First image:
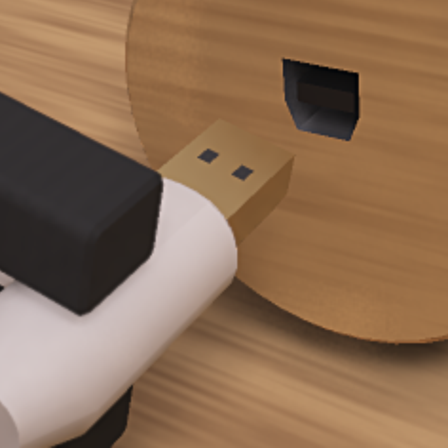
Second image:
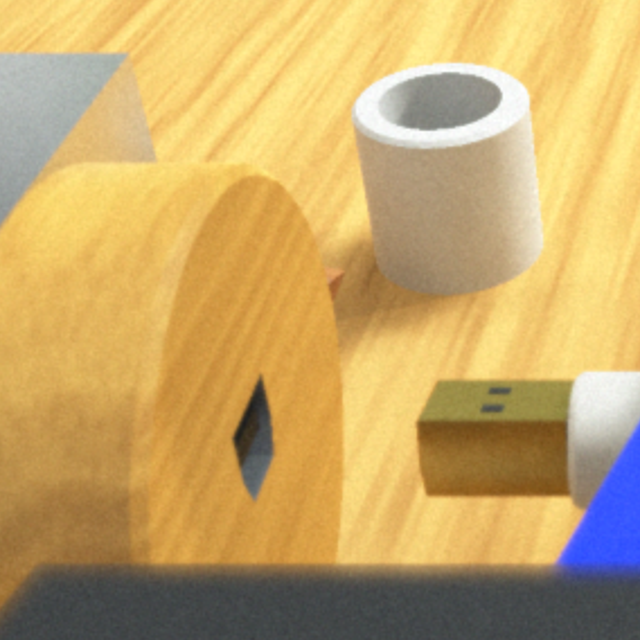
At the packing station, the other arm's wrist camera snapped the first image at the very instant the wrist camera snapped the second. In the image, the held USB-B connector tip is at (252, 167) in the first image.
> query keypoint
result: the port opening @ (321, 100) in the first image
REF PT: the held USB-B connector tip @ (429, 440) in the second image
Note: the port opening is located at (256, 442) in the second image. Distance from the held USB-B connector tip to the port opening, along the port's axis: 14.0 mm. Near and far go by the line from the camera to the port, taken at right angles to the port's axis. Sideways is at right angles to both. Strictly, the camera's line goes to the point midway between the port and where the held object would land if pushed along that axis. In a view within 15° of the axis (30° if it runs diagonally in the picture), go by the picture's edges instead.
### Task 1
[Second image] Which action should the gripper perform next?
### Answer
Twist the held USB-B connector 14° counterclockwise, as seen from its rear end. Then guide it straight in.
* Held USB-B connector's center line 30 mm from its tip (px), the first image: (49, 354)
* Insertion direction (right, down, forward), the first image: [0.50, -0.34, 0.80]
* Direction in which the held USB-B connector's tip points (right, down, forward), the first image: [0.50, -0.34, 0.80]
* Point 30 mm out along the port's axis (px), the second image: (625, 442)
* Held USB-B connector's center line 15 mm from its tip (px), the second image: (613, 440)
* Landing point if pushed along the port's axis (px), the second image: (256, 440)
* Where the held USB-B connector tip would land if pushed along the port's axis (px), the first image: (323, 101)
